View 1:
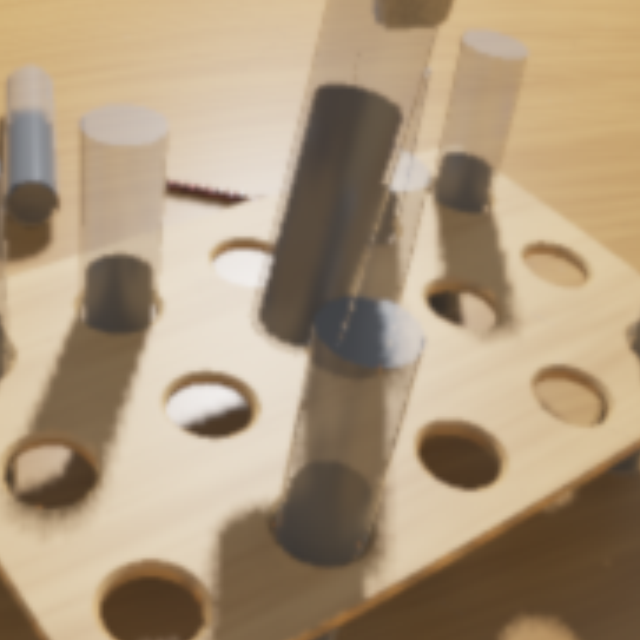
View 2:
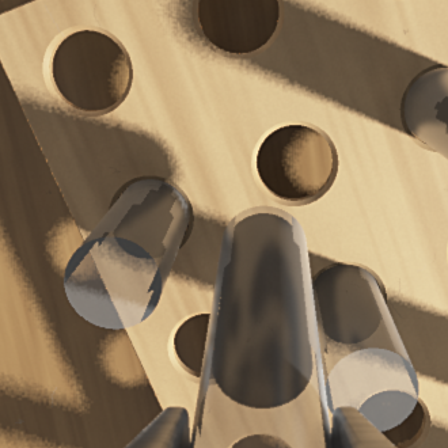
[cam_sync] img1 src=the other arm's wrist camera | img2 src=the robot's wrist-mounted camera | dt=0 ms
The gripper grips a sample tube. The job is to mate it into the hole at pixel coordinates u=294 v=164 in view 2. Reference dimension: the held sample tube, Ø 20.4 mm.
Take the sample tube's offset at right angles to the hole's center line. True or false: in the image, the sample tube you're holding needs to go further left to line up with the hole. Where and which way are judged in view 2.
False

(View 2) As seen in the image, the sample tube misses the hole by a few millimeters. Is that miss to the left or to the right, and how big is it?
To the left, 8.4 mm

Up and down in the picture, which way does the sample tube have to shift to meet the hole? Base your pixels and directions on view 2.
Up

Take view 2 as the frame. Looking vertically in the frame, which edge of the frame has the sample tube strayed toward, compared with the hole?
The bottom edge

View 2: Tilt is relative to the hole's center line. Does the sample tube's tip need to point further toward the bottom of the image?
Yes

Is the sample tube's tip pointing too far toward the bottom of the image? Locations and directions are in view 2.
No
